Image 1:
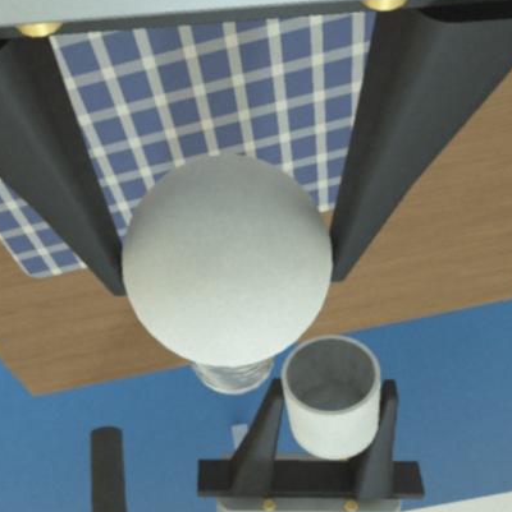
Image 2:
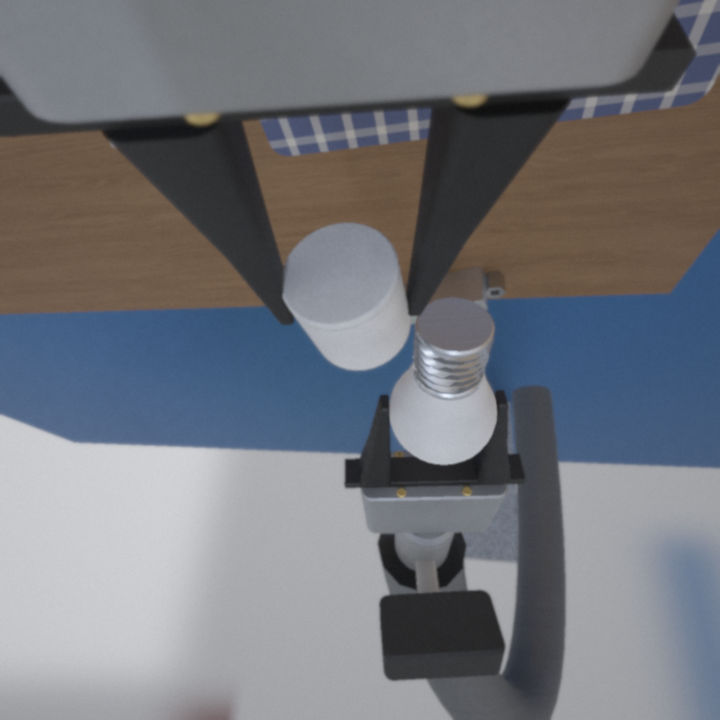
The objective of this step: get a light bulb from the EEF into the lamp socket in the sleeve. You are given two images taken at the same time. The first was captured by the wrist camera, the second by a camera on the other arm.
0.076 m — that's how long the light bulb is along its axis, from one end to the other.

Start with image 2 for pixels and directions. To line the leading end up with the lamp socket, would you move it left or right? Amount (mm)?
left, 28.4 mm

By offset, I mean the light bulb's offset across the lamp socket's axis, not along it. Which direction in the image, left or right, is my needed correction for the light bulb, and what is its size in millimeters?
Left, 28.4 mm
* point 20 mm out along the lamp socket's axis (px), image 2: (372, 349)
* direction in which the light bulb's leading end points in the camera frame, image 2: [-0.08, -0.61, -0.79]
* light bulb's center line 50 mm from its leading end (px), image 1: (227, 272)
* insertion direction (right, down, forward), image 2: [-0.21, -0.37, -0.90]
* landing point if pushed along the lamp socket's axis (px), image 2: (454, 304)
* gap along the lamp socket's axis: 12.5 mm
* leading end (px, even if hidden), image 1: (232, 355)
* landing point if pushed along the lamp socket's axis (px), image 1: (239, 377)
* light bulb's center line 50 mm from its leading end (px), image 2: (442, 405)
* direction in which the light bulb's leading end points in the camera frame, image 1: [0.04, 0.38, 0.93]
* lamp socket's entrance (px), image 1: (330, 373)
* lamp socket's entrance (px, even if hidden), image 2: (361, 324)

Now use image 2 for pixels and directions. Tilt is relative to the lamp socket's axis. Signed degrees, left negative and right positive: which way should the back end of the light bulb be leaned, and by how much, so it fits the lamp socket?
+10°

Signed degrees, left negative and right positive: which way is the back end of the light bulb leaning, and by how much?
-10°

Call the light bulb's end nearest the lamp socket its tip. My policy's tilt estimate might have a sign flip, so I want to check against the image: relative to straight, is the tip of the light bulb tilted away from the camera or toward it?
The tip is tilted away from the camera.
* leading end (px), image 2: (454, 323)
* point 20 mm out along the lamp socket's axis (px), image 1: (327, 333)

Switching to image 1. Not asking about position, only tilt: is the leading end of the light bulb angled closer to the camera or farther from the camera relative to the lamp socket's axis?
farther
